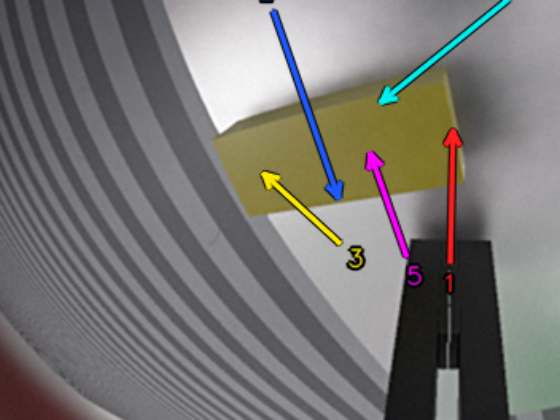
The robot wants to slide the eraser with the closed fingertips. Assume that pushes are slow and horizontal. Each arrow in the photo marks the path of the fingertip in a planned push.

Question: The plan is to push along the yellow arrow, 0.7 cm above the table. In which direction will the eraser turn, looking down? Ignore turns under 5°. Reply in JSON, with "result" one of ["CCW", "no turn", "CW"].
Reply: {"result": "CW"}
